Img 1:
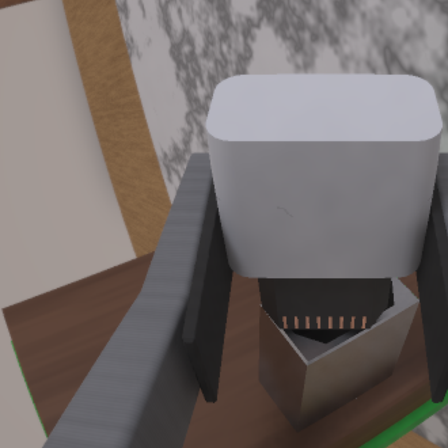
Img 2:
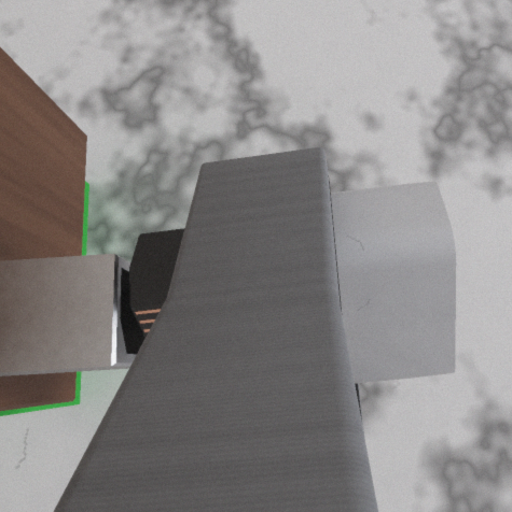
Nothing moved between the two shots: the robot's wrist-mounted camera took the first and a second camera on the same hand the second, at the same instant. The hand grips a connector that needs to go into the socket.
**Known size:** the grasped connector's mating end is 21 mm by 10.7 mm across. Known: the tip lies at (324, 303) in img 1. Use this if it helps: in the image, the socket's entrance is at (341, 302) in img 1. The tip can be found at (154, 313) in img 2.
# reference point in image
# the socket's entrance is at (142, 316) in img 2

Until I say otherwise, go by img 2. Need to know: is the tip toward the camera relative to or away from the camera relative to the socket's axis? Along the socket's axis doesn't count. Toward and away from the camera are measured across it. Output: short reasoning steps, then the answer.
Img 2: tip at (154, 313), socket at (142, 316)
Img 1: tip at (324, 303), socket at (341, 302)
Let g be the gap along the axis, d the offset away from img 2's camera, and s the offset downward in img 2
s ≈ -0.3 mm
In img 2 it looks 1.6 mm out along the axis: 0.96 g + 0.27 d = 1.6
In img 1 it looks -2.8 mm across the axis (right is positive): 0.62 d + 0.78 s = -2.8
Solving: g = 2.8 mm, d = -4.1 mm
So: Toward
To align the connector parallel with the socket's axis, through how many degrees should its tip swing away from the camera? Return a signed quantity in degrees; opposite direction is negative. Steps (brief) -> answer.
Tip at (154, 313)
30 mm back along its center line: (364, 289)
If it were straight, that would be at (364, 300)
The difference has a component of 1.7 px toward the camera
At about 0.65 px/mm, that's 1.7 / 0.65 = 2.6 mm
Its tail end leans asin(2.6 / 30) = 5° that way, so its tip points away from the camera
So: -5
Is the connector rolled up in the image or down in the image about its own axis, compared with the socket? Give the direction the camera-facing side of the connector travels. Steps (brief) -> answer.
Across its tip, its midline runs from (146, 343) to (160, 285)
Matched to the socket, that would run from (155, 351) to (152, 275)
So it's rolled about 36° up in the image
So: Up
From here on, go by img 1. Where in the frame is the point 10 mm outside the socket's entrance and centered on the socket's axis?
(349, 266)
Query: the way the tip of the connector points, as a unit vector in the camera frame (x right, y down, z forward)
[0.00, 0.79, 0.61]
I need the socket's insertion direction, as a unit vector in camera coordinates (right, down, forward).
[-0.10, 0.80, 0.59]
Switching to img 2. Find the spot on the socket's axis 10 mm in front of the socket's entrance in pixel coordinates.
(209, 312)
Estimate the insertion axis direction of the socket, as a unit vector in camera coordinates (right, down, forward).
[-1.00, 0.07, 0.03]
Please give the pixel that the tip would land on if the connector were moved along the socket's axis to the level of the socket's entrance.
(134, 314)
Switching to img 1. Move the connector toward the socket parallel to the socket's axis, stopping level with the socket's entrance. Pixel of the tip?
(323, 312)
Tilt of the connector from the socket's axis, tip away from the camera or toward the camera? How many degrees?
Away, 2°
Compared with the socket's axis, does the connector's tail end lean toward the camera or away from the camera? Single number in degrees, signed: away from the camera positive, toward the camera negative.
-2
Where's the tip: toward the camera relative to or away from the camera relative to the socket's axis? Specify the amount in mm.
Toward, 3.0 mm
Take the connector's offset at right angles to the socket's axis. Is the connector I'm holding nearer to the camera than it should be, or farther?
It's nearer than it should be.
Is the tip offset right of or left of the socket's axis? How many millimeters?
Left, 2.9 mm
